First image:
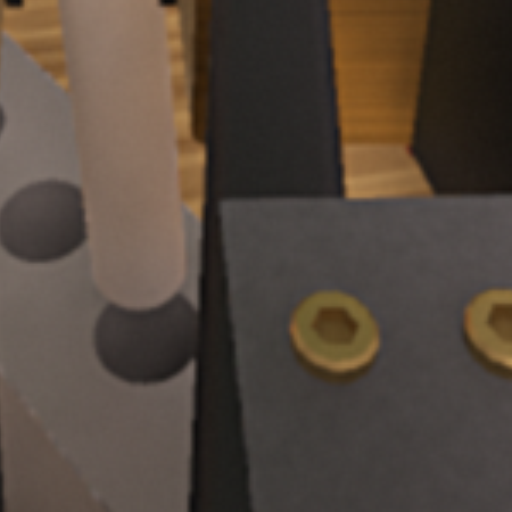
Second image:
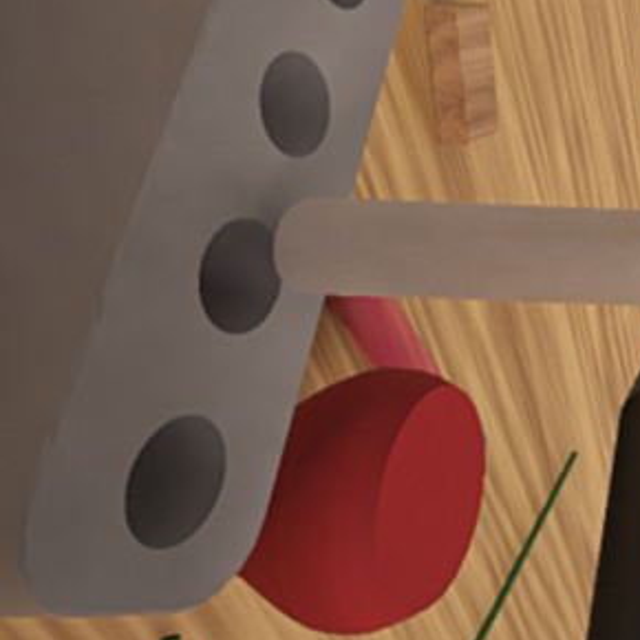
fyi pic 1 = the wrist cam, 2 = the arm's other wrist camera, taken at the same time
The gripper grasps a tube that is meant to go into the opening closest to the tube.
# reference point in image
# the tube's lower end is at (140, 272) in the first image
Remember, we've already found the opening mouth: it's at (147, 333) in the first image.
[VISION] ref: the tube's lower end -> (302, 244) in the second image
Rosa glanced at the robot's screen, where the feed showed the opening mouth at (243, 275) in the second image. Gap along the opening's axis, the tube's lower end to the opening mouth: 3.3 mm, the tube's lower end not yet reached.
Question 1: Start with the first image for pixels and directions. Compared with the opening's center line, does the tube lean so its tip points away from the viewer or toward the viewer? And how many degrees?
0°
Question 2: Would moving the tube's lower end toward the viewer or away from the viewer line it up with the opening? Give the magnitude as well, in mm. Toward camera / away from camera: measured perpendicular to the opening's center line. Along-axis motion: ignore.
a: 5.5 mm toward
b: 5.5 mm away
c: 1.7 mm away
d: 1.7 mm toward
a
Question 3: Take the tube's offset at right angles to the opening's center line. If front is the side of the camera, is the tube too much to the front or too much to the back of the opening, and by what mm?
Too much to the back, 5.5 mm.
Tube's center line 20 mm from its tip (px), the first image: (127, 149)
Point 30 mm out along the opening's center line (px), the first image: (114, 145)
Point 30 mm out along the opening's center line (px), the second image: (523, 275)
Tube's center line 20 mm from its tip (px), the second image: (482, 251)
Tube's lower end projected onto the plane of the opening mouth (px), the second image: (273, 244)
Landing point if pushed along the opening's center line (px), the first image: (143, 291)
